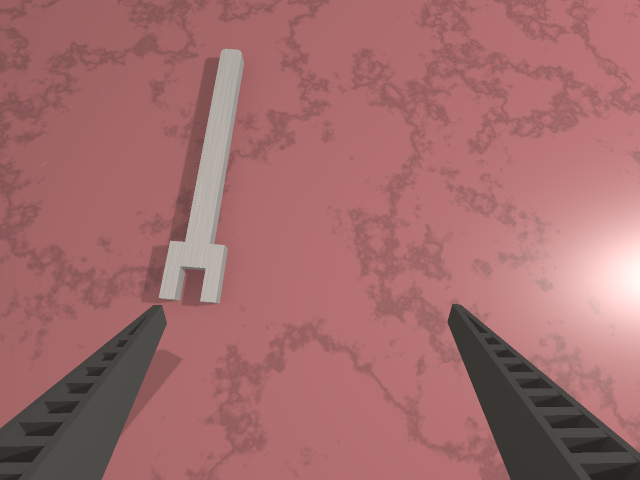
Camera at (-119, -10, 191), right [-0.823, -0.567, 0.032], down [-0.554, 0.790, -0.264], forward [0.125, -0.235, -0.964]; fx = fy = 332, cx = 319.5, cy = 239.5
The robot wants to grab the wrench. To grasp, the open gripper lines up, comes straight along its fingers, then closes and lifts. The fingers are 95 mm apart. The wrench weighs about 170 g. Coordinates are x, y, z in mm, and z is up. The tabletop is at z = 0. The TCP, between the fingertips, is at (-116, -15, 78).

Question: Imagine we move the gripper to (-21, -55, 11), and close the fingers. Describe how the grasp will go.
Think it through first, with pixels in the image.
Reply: Open fingertips: (134, 168) and (295, 169)
Their height above the table: 11 mm
Way in: clear.
The fingers overlap it by 1 mm from their tips.
They meet a corner or a slope.
That's too steep for friction to hold.
Answer: It slips out as the fingers close.

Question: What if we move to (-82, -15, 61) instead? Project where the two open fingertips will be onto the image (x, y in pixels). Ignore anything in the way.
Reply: (116, 265) and (358, 266)
